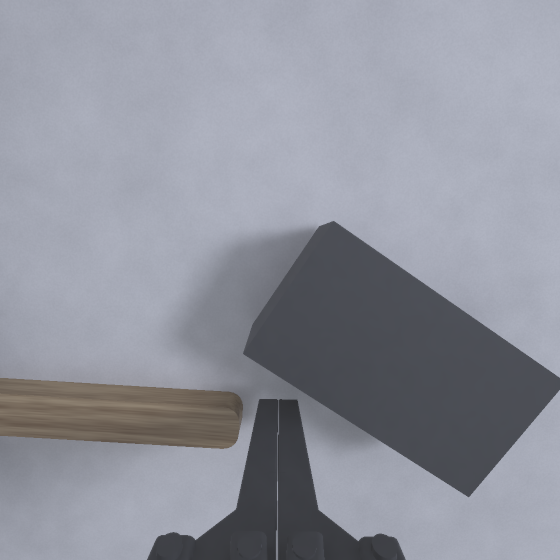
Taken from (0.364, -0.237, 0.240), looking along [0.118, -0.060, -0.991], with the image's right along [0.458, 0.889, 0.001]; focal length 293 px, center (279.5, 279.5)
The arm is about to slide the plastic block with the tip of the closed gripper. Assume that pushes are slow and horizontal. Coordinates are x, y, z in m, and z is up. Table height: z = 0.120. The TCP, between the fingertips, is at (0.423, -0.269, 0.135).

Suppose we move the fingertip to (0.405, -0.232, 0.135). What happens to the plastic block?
It slides, and turns clockwise by about 25° (seen from above).

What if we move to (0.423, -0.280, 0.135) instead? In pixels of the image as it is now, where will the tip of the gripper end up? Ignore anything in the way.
(251, 430)

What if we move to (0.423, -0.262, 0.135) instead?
(293, 410)
